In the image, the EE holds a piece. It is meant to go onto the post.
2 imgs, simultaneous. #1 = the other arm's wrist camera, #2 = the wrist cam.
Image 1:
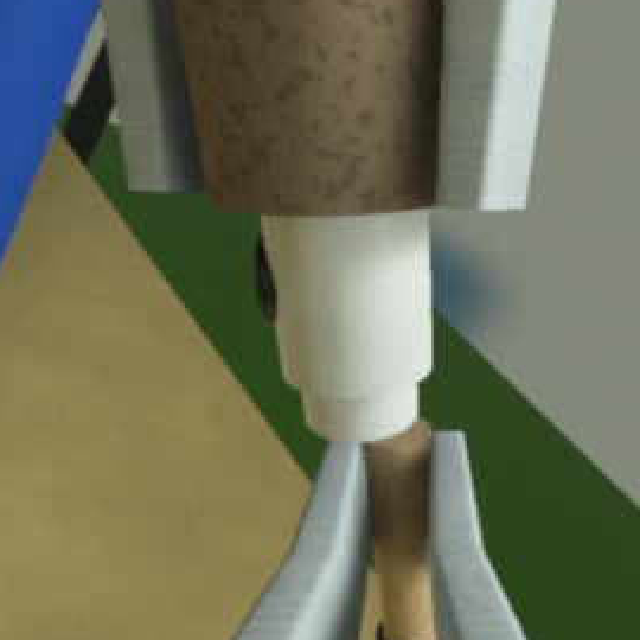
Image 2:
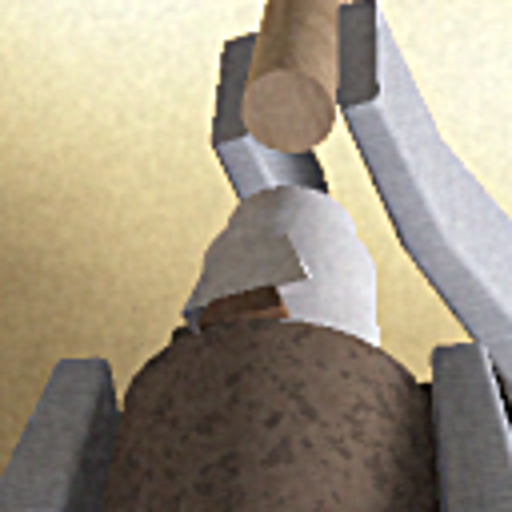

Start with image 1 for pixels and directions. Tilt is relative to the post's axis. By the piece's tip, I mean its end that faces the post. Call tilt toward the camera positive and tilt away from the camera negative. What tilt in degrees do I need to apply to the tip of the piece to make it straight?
+3°

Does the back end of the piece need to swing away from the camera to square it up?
Yes
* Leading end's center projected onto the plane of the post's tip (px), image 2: (296, 196)
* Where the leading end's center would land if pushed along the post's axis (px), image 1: (367, 466)
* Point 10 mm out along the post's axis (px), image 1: (392, 378)

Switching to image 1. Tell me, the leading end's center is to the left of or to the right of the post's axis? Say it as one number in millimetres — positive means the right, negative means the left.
-5.4

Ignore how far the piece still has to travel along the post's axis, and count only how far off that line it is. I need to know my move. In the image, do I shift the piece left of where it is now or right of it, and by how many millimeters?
Right of it, 5.4 mm

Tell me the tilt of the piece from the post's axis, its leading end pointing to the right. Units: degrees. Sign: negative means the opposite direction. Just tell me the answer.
-1

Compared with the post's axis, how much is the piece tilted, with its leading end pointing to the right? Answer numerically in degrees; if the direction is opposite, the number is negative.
-1
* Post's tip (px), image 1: (396, 430)
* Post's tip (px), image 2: (288, 112)
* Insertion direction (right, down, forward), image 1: [0.04, 0.91, 0.42]
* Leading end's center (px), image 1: (362, 415)
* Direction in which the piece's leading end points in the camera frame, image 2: [-0.01, -0.68, 0.73]
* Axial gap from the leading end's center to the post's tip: 9.2 mm
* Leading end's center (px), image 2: (291, 237)
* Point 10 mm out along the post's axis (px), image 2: (281, 155)
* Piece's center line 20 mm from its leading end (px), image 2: (284, 345)
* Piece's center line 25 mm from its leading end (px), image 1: (349, 255)

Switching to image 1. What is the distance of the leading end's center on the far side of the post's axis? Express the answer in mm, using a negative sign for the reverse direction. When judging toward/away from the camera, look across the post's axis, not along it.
-12.0

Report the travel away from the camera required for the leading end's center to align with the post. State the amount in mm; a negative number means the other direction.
12.0
